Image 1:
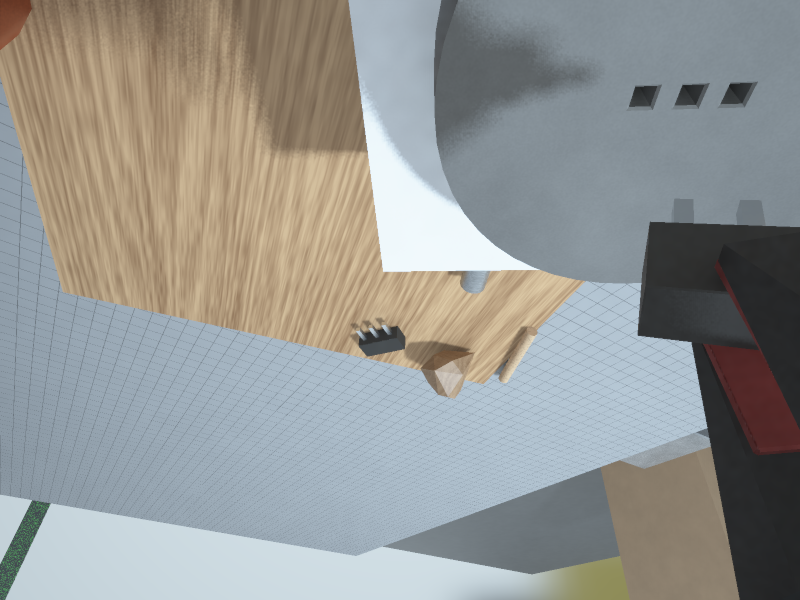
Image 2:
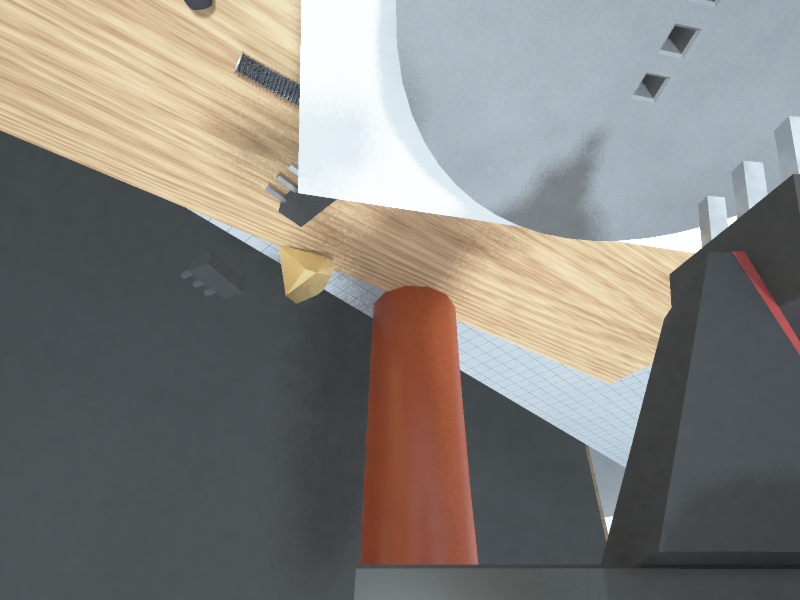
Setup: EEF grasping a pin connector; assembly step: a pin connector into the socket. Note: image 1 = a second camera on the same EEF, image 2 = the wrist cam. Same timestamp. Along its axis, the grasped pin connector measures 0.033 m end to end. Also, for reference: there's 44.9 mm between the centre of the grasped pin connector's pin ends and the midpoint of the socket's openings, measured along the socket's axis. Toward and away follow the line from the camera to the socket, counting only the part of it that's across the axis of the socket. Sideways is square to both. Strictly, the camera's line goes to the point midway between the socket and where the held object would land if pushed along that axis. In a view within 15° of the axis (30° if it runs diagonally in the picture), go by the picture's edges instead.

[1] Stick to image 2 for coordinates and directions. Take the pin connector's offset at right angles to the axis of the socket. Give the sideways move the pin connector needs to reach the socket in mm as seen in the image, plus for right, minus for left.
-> +2.6 mm
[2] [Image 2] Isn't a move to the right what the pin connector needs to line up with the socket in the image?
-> Yes
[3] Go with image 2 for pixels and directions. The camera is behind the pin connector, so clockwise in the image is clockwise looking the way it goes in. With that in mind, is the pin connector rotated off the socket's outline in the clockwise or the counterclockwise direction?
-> It's rotated off in the counterclockwise direction.
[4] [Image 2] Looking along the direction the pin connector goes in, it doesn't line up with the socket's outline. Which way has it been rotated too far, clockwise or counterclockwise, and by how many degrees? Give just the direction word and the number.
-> counterclockwise 11
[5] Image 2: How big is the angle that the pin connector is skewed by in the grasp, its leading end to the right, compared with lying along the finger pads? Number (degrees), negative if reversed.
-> +7
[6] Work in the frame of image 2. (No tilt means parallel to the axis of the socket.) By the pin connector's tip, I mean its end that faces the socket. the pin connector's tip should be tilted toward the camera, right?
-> no
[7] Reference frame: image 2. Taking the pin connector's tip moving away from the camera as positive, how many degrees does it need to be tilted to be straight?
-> 7°
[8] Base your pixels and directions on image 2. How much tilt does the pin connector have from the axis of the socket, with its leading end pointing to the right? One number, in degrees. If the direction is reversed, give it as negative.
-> +18
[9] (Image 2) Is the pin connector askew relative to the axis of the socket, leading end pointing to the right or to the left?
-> right
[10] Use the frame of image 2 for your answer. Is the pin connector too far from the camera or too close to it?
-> Too far from the camera, by 1.4 mm.
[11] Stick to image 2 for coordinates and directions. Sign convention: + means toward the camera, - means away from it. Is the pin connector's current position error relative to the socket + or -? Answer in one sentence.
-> The error is -.
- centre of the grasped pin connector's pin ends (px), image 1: (748, 207)
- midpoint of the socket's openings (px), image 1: (690, 96)
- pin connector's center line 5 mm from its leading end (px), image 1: (750, 221)
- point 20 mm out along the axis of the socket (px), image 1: (718, 139)
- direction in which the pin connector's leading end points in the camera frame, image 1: [0.35, -0.70, 0.62]
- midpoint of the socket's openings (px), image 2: (679, 41)
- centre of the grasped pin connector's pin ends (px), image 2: (746, 167)
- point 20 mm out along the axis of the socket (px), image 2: (709, 84)
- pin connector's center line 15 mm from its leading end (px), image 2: (756, 237)
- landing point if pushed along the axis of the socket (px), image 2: (671, 53)
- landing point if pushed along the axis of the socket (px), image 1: (678, 96)
